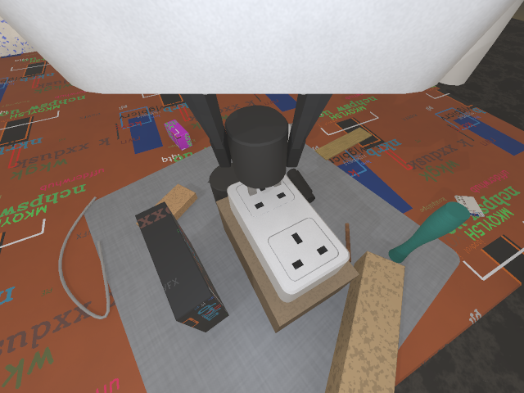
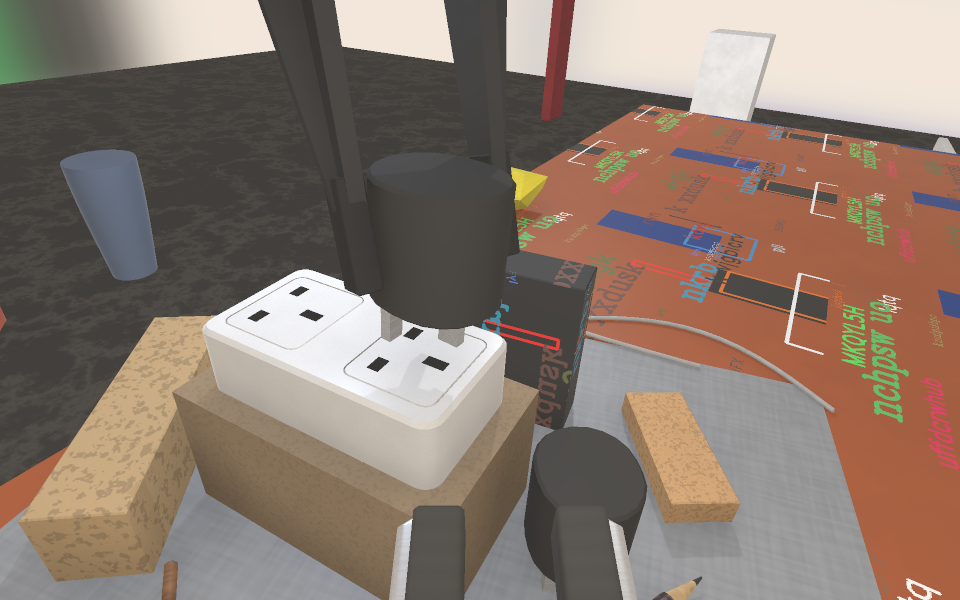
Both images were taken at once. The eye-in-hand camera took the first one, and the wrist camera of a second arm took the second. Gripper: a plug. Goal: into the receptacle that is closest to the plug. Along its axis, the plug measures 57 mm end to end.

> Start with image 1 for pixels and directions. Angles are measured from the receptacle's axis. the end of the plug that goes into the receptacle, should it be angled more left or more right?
left

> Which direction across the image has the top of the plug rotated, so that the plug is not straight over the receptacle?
Left

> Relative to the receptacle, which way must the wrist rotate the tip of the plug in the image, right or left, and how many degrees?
Left, 2.5 degrees

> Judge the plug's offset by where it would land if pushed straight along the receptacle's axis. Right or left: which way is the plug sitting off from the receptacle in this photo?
left

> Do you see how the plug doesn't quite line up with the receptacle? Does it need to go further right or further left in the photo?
It needs to go further right.

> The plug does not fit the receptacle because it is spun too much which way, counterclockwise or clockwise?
clockwise

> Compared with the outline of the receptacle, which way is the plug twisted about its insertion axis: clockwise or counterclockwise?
It's twisted clockwise.

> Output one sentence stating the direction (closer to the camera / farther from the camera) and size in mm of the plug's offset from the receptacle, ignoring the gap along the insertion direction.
The plug is 4 mm farther from the camera.

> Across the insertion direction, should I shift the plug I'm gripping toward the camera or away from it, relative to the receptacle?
I should shift it toward the camera.
